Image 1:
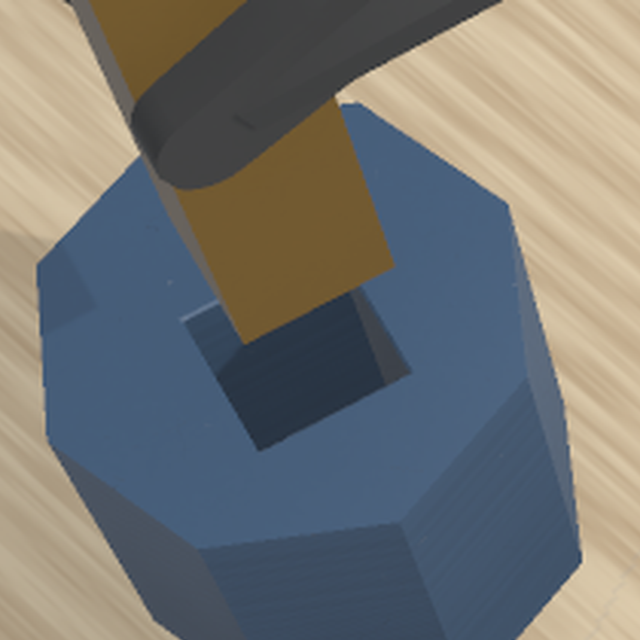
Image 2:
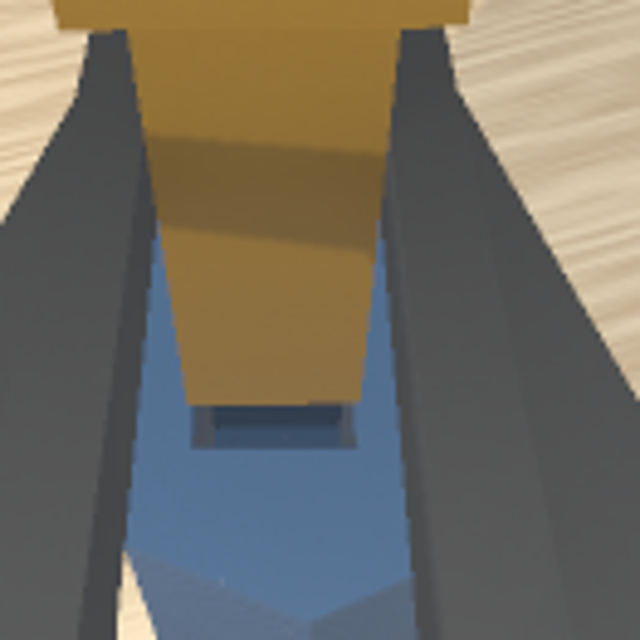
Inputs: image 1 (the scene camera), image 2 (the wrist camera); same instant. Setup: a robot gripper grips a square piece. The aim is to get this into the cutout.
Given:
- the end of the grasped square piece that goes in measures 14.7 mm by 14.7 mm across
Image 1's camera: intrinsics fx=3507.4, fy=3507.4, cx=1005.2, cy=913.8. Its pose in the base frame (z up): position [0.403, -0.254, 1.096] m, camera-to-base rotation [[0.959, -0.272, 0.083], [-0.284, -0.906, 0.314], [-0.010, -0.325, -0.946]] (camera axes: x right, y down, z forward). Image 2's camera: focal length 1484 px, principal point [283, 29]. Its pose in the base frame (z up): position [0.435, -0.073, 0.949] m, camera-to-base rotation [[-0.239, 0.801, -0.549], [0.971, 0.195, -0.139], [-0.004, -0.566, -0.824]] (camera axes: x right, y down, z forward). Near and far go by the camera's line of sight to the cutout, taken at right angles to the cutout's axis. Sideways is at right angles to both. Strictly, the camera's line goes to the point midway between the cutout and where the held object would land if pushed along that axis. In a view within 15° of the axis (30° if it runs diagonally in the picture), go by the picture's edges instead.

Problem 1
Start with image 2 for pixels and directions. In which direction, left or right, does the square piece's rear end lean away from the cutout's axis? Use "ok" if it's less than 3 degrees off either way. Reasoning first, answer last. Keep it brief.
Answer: Tip at [273, 323]
30 mm back along its center line: [269, 153]
If it were straight, that would be at [269, 153]
The difference has a component of 0.0 px right
At about 14.07 px/mm, that's 0.0 / 14.07 = 0.0 mm
Its rear end leans asin(0.0 / 30) = 0° that way
Answer: ok

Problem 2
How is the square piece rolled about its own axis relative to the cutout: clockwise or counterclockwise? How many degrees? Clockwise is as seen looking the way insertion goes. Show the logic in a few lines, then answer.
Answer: Across its tip, its midline runs from [189, 324] to [356, 323]
Matched to the cutout, that would run from [189, 324] to [356, 323]
So it's rolled about 0°
Answer: 0 degrees

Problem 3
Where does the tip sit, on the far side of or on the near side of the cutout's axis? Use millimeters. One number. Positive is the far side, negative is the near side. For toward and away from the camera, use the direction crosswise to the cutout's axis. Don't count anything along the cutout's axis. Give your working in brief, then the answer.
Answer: Image 2: tip at [273, 323], cutout at [274, 368]
Image 1: tip at [281, 241], cutout at [295, 346]
Let g be the gap along the axis, d the offset away from image 2's camera, and s the offset to the right in image 2
s ≈ 0.0 mm
In image 2 it looks 3.9 mm out along the axis: 0.37 g + 0.93 d = 3.9
In image 1 it looks 8.7 mm out along the axis: 0.51 g - 0.12 d + 0.85 s = 8.7
Solving: g = 16.5 mm, d = -2.4 mm
Answer: -2.4

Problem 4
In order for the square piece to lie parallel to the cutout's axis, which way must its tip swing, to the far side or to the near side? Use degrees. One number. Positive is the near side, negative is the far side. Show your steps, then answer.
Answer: Tip at [273, 323]
30 mm back along its center line: [269, 153]
If it were straight, that would be at [269, 153]
The difference has a component of 0.0 px to the near side
At about 12.26 px/mm, that's 0.0 / 12.26 = 0.0 mm
Its rear end leans asin(0.0 / 30) = 0° that way
Answer: 0
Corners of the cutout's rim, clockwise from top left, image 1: [182, 320], [332, 243], [409, 371], [258, 450]
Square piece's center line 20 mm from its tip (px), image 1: [231, 117]
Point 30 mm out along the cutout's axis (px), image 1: [222, 173]
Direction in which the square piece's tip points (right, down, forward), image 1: [0.01, 0.32, 0.95]
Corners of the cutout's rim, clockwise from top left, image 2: [197, 296], [350, 295], [355, 445], [193, 446]
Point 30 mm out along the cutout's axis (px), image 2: [271, 229]
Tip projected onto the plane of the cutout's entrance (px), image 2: [275, 392]
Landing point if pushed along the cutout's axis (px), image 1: [319, 333]
